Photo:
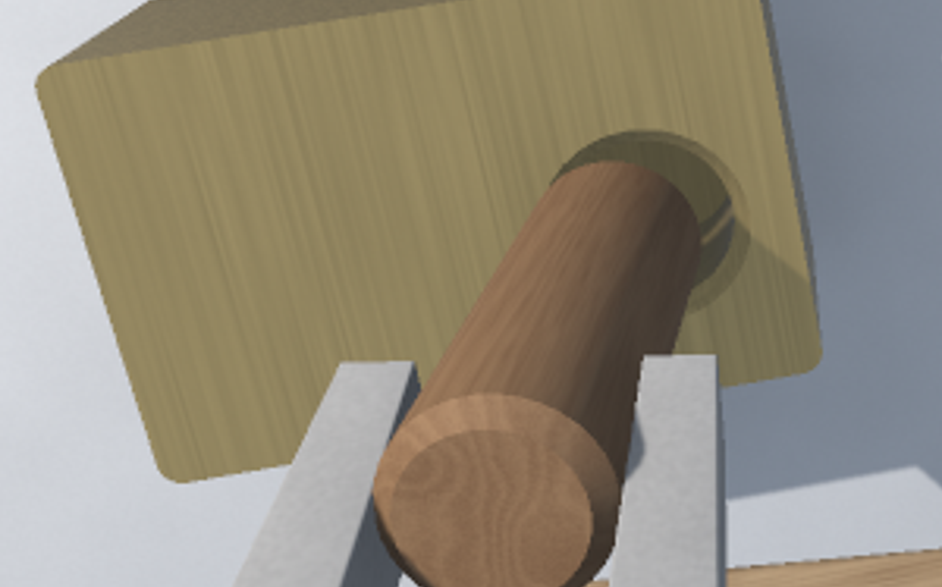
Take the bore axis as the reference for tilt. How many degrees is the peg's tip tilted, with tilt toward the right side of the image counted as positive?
4.7°
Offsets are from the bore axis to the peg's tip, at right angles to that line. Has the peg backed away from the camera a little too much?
Yes
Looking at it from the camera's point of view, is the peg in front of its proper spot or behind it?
behind
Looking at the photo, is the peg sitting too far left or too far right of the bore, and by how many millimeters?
Too far left, 3.0 mm
